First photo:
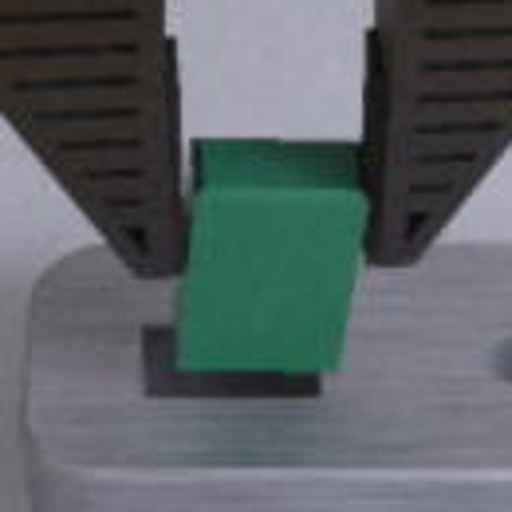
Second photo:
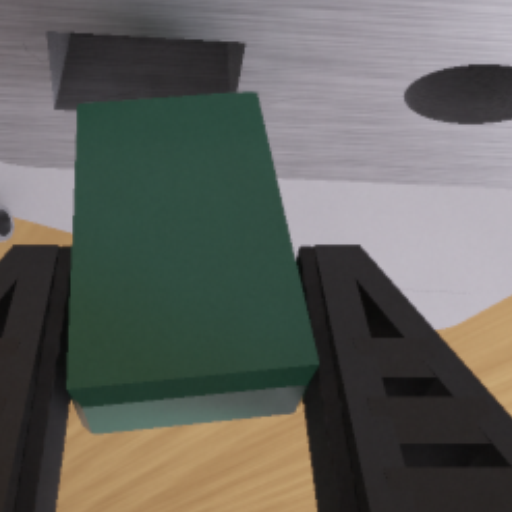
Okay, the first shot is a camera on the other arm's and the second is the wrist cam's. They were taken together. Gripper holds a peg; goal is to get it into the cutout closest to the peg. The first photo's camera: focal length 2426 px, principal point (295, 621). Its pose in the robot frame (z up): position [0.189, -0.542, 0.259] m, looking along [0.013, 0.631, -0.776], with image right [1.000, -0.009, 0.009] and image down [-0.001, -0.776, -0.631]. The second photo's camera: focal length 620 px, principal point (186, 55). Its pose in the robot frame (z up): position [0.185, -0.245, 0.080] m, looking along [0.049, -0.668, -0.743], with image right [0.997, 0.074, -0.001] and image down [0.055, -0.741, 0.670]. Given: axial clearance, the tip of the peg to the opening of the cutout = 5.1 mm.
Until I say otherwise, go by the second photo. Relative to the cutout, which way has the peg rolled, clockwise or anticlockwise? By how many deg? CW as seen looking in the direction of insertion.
Anticlockwise, 4 degrees

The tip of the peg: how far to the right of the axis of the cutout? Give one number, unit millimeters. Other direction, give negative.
+3.3

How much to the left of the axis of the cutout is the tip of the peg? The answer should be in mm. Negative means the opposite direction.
-3.3

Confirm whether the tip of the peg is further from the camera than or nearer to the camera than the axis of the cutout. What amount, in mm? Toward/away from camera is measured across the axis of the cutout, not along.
Further, 2.3 mm

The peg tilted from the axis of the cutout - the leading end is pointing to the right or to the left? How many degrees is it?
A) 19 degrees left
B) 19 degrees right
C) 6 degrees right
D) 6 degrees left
D

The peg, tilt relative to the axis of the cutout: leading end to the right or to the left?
Left

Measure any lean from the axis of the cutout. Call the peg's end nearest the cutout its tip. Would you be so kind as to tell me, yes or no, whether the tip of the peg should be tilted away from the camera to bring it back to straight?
Yes
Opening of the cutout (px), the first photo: (230, 360)
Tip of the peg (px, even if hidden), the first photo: (254, 345)
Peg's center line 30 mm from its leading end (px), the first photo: (276, 185)
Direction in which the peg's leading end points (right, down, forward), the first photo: [-0.11, 0.58, 0.81]
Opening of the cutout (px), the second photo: (145, 77)
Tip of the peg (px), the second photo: (168, 119)
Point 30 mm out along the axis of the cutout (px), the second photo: (129, 294)
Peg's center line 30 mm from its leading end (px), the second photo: (191, 366)
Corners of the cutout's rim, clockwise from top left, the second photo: (46, 31), (246, 42), (232, 118), (54, 109)
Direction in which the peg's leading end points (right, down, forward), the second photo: [-0.09, -0.71, 0.69]
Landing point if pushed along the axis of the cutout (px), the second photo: (169, 90)
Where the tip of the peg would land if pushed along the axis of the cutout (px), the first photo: (254, 372)

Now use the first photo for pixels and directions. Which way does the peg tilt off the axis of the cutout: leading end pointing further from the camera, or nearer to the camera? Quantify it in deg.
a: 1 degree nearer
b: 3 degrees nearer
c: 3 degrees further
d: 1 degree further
c

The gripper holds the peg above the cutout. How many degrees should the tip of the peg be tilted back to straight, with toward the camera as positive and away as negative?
+3°
